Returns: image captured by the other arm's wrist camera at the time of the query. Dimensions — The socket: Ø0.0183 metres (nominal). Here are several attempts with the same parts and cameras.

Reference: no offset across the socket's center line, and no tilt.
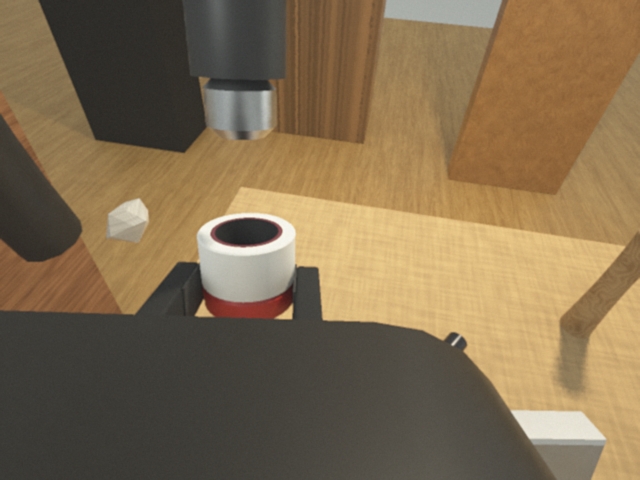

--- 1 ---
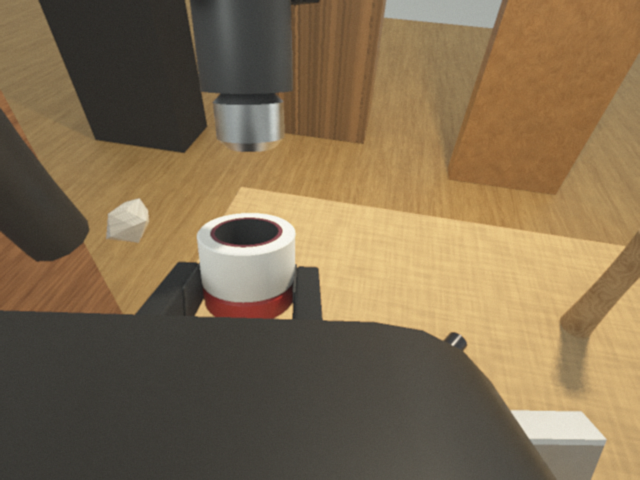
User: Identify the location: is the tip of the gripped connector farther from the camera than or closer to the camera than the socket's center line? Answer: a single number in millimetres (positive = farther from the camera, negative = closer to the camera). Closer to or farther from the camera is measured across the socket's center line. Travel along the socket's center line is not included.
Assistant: +1
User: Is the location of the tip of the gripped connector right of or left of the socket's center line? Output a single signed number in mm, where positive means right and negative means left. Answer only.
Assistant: +2

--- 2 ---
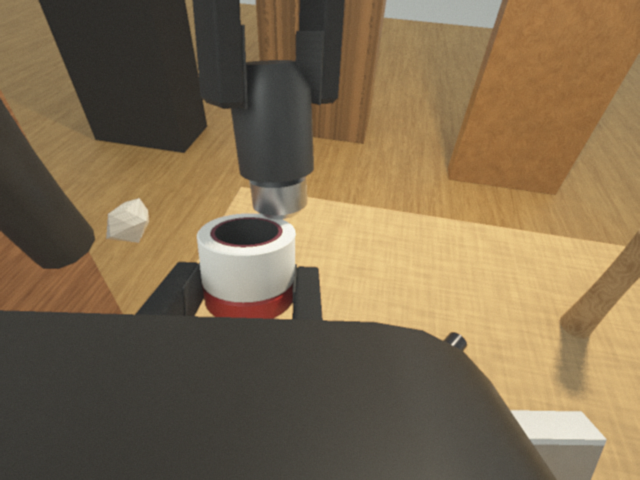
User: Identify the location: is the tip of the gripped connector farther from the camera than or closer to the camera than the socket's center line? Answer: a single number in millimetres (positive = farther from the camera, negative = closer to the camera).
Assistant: +13
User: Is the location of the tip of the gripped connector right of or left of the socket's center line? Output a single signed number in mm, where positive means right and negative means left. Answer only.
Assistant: +10

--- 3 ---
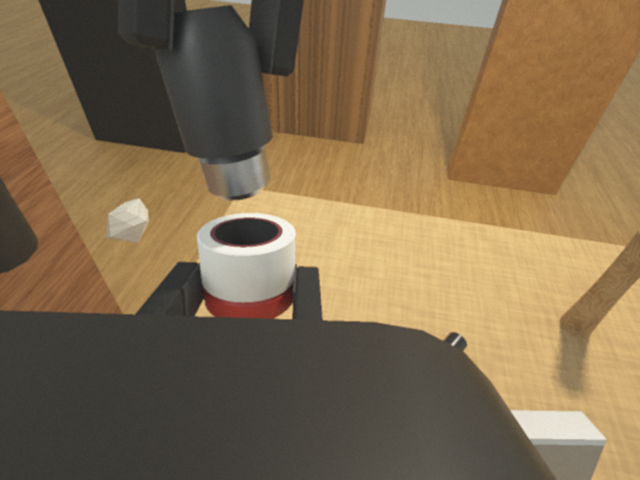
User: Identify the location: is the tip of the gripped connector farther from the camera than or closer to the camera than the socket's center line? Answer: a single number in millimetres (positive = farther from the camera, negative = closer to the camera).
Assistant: +2
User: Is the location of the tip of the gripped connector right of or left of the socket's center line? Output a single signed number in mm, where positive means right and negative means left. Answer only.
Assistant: -1

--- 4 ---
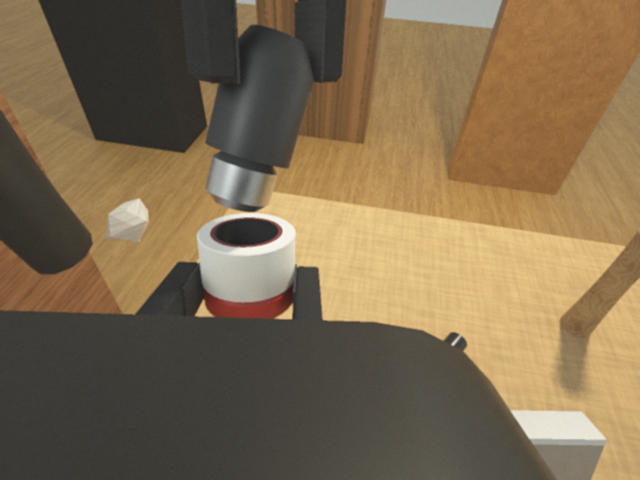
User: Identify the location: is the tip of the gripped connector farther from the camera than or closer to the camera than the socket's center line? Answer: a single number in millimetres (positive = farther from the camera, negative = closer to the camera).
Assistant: -1
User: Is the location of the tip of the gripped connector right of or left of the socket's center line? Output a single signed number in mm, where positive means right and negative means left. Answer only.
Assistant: -3

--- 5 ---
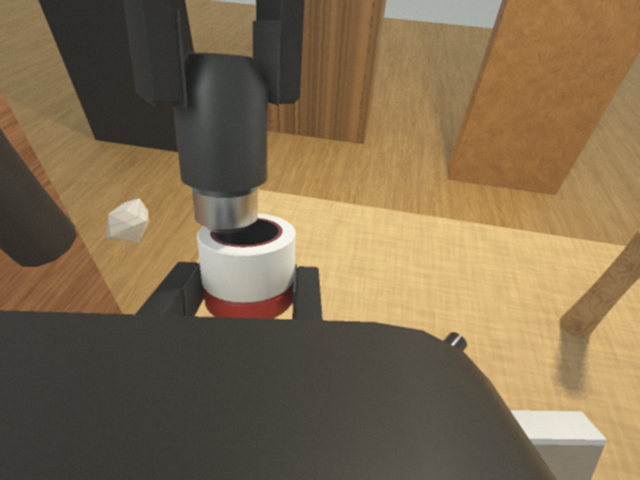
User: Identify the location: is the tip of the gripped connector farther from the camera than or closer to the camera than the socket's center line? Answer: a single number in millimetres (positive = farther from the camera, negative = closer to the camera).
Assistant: +1
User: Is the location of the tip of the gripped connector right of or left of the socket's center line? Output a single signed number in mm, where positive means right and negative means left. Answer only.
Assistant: -6

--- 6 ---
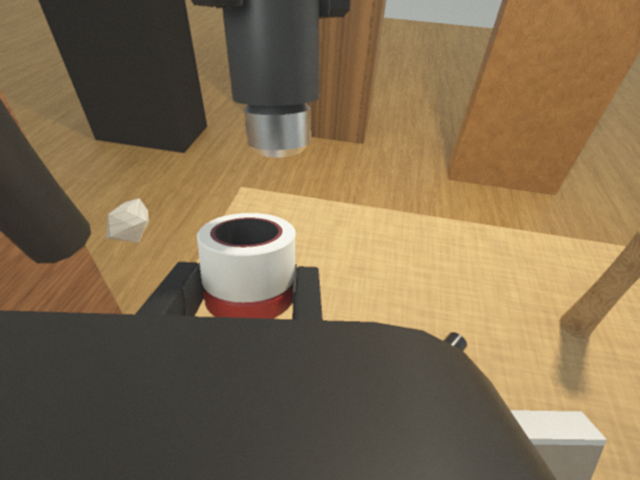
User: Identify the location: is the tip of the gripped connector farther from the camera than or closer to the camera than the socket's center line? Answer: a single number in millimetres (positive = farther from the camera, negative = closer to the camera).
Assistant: +5
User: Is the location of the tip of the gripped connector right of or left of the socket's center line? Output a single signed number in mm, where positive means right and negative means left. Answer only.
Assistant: +10

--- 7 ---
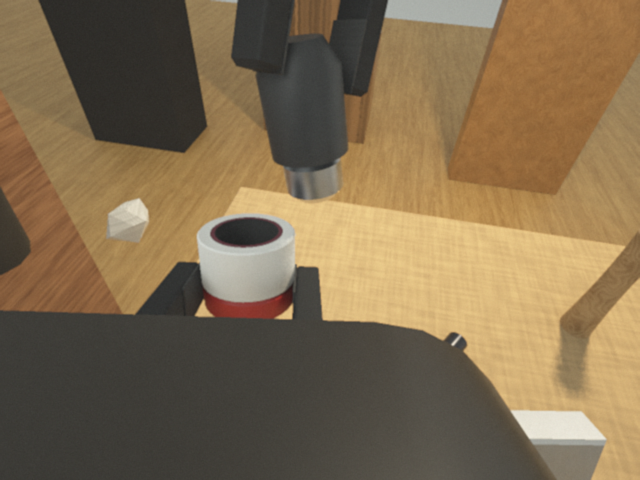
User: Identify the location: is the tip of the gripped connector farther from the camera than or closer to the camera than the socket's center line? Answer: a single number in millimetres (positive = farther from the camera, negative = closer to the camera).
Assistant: +12
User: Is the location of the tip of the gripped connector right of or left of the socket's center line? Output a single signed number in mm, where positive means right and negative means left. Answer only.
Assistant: +21
